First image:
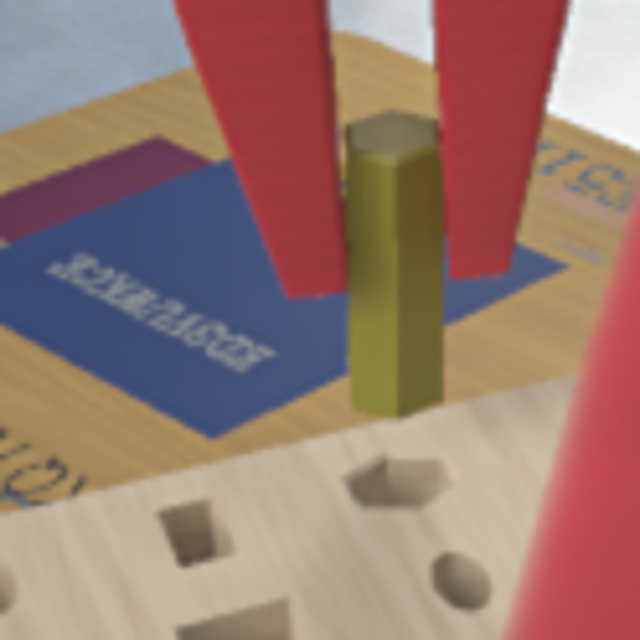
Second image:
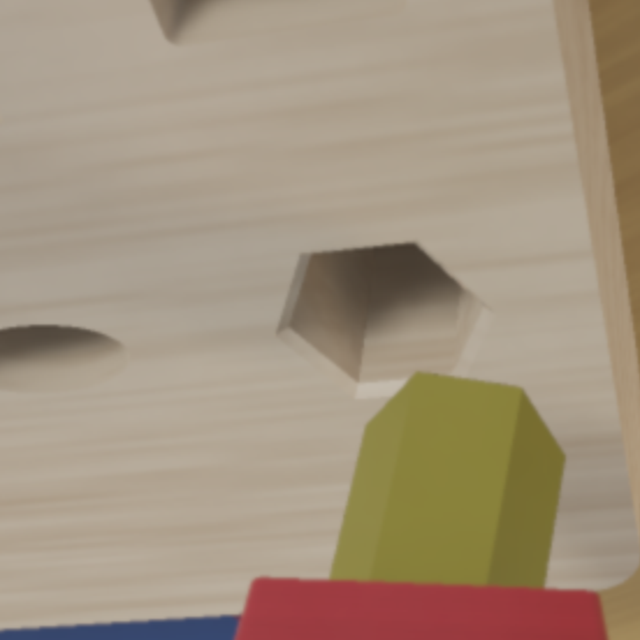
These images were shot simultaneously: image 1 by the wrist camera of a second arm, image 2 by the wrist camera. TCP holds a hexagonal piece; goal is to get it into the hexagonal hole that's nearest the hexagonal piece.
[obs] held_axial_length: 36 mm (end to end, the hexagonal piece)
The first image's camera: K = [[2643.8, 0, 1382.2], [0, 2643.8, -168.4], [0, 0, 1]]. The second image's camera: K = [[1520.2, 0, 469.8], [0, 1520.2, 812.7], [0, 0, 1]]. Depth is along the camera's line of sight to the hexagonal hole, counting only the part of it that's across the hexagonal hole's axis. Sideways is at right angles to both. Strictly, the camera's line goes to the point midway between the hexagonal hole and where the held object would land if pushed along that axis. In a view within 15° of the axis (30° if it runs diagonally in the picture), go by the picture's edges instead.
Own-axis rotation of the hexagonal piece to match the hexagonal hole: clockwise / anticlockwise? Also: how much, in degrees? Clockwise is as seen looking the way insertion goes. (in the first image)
anticlockwise, 14°

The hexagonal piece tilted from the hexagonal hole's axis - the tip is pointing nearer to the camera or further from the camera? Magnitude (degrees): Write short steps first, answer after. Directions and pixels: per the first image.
Tip at (396, 394)
30 mm back along its center line: (393, 178)
If it were straight, that would be at (385, 167)
The difference has a component of 10.3 px nearer to the camera
At about 3.94 px/mm, that's 10.3 / 3.94 = 2.6 mm
Its tail end leans asin(2.6 / 30) = 5° that way, so its tip points further from the camera
Final answer: further, 5°

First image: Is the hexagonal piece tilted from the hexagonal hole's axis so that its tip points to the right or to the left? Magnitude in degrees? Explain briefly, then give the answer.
Tip at (396, 394)
30 mm back along its center line: (393, 178)
If it were straight, that would be at (385, 167)
The difference has a component of 7.4 px to the right
At about 9.34 px/mm, that's 7.4 / 9.34 = 0.8 mm
Its tail end leans asin(0.8 / 30) = 2° that way, so its tip points to the left
Final answer: left, 2°

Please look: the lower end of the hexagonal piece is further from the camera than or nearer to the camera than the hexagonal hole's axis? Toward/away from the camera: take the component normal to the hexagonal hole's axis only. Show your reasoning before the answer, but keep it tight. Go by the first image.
The first image: tip at (396, 394), hexagonal hole at (402, 479)
The second image: tip at (467, 432), hexagonal hole at (383, 324)
Let g be the gap along the axis, d the offset away from the first image's camera, and s the offset to the right in the first image
s ≈ -0.1 mm
In the first image it looks 9.8 mm out along the axis: 0.84 g + 0.54 d = 9.8
In the second image it looks 5.6 mm across the axis (right is positive): 1.0 d + 0.09 s = 5.6
Solving: g = 8.1 mm, d = 5.6 mm
Final answer: further
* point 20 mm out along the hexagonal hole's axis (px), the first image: (394, 330)
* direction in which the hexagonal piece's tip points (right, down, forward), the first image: [-0.14, 0.91, 0.40]
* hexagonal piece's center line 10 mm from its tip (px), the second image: (439, 572)
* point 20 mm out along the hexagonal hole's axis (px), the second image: (350, 592)
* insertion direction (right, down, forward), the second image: [0.07, -0.88, 0.46]
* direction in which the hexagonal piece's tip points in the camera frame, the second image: [0.15, -0.88, 0.44]
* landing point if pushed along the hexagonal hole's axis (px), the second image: (475, 331)
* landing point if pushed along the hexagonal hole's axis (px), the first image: (399, 453)

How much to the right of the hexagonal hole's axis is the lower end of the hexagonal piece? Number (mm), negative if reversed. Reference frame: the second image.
5.6
